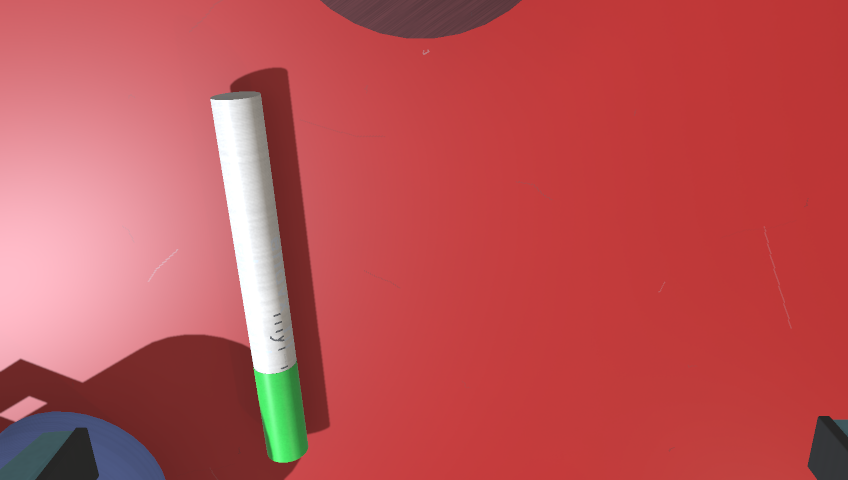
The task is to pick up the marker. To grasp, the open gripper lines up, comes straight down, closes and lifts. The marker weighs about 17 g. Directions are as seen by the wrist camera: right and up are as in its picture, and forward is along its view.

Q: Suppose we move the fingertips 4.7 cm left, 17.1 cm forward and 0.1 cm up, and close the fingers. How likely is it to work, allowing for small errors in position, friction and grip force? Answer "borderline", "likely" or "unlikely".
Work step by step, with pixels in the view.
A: Open fingertips: (188, 308) and (426, 303)
Their height above the table: 0.3 cm
Way in: clear.
The fingers overlap it by 1.3 cm from their tips.
Width at the pads: 1.6 cm
Once gripped, the pads press on it about 5° from head-on.
Weight: about 17 g
Center of mass: (264, 291), 0.9 cm horizontally from the middle of where it's gripped
The pads can hold that.
Answer: likely

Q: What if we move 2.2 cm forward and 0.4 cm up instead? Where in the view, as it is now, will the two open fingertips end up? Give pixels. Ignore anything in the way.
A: (160, 382) and (732, 372)

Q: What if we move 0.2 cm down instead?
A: (94, 469) and (811, 459)
